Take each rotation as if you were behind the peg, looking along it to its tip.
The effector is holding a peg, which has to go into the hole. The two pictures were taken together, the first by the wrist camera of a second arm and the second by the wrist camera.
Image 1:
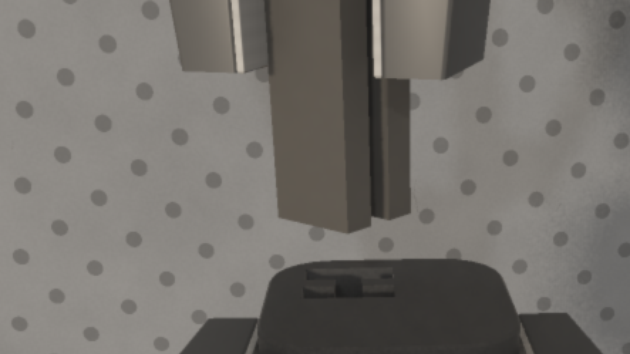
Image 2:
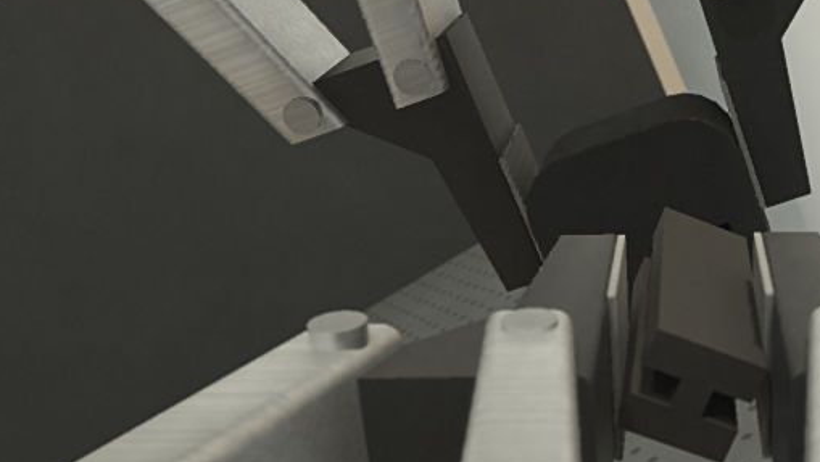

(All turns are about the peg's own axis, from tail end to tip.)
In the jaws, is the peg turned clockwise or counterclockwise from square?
clockwise
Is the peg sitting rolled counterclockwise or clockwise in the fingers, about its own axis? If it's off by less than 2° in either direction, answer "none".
clockwise
